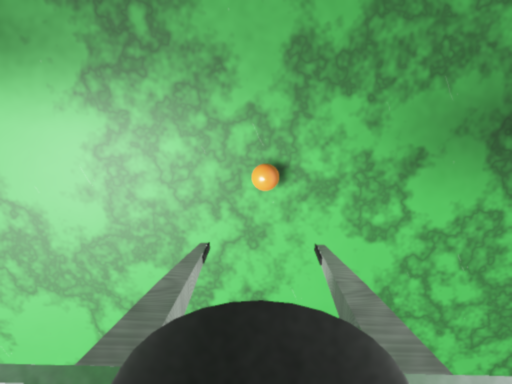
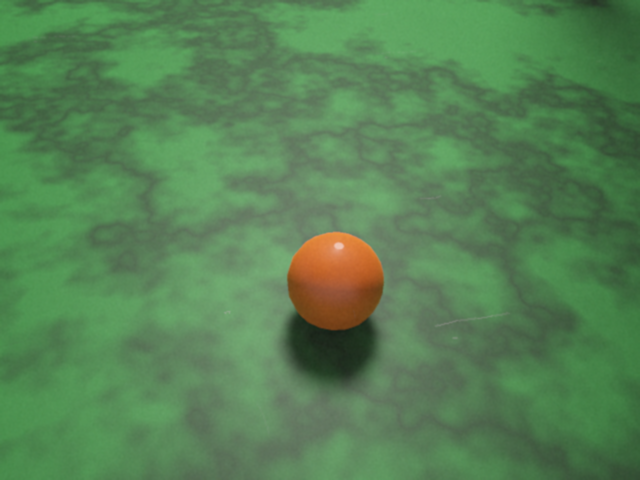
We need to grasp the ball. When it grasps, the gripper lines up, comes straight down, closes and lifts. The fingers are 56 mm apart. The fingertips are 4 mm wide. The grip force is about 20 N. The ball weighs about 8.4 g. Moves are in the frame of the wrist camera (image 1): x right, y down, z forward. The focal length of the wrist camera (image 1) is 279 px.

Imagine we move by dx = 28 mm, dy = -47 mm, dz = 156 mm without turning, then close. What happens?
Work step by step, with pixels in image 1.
Open fingertips: [259, 175] and [310, 176]
Their height above the table: 17 mm
Way in: a finger hits the ball at [258, 178].
Answer: A finger hits the ball on the way in.
